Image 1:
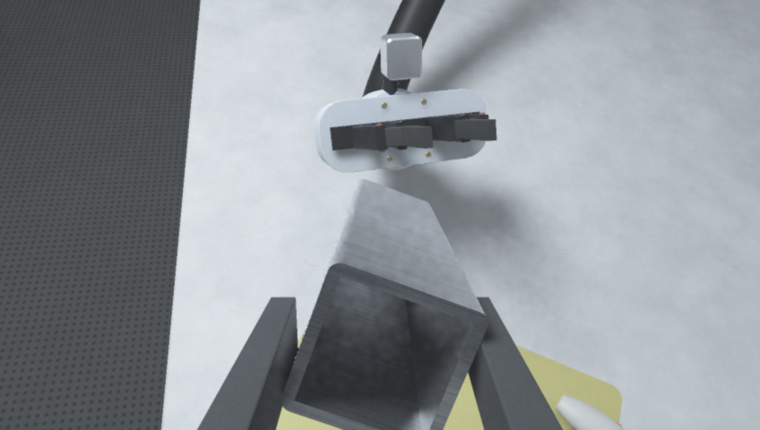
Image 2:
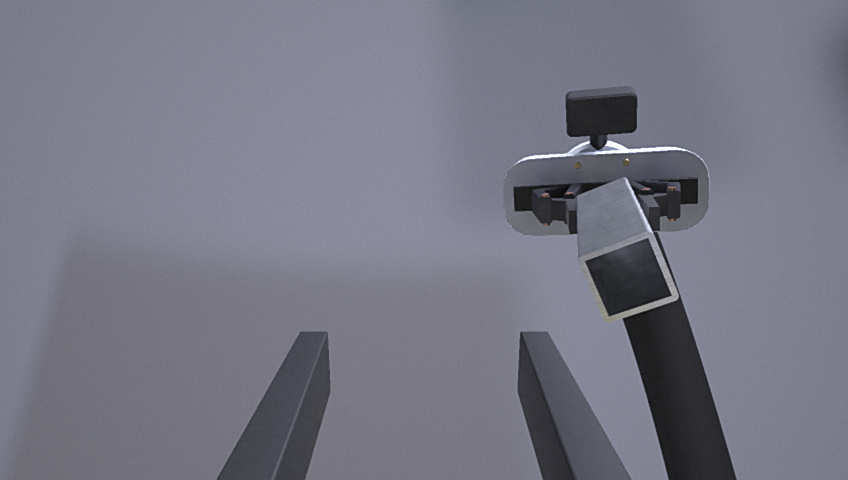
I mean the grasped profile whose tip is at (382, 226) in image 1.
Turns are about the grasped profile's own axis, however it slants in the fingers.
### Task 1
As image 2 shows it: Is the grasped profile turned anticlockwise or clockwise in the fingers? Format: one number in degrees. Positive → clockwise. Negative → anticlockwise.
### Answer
-20.3

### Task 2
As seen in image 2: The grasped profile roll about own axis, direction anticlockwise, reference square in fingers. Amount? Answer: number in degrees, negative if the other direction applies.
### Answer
20.3
